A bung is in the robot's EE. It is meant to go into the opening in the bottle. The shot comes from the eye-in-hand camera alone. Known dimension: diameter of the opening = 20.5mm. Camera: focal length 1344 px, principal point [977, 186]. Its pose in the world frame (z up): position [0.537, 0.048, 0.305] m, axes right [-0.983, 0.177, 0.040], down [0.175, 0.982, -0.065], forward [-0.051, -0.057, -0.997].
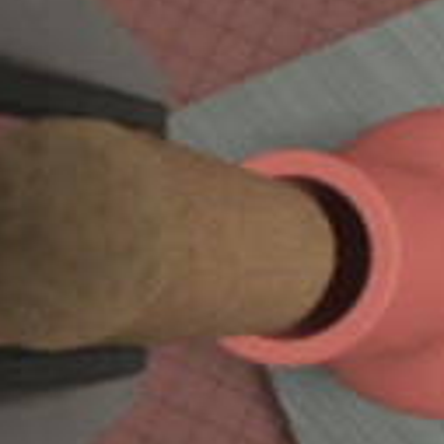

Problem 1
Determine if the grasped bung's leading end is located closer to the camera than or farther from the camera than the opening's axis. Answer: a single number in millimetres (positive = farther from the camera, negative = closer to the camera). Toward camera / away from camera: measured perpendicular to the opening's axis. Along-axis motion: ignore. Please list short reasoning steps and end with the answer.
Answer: Tip at [254, 256], opening at [287, 257]
Gap along the axis ≈ 8.2 mm
Pushed straight in, it lands at [287, 257]
Its miss has a component of 0.4 px farther from the camera
Scale that way ≈ 8.31 px/mm
Offset = 0.4 / 8.31 = 0.0 mm
Answer: 0.0
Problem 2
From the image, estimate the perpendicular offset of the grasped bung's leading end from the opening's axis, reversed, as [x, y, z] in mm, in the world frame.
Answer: [0.0, 0.0, 0.0]
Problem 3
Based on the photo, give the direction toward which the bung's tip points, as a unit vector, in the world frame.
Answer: [0.02, 0.05, -1.00]
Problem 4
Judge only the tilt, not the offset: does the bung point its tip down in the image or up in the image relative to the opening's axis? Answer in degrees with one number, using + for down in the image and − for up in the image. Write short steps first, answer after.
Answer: Tip at [254, 256]
30 mm back along its center line: [101, 236]
If it were straight, that would be at [96, 252]
The difference has a component of 15.7 px up in the image
At about 10.63 px/mm, that's 15.7 / 10.63 = 1.5 mm
Its tail end leans asin(1.5 / 30) = 3° that way, so its tip points down in the image
Answer: 3
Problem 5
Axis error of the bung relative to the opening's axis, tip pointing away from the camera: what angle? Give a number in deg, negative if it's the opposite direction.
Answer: 1
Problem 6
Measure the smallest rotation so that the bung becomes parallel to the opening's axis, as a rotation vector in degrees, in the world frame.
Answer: [-3, 1, 0]
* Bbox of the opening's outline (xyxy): [202, 174, 372, 340]
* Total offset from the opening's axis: 0.0 mm
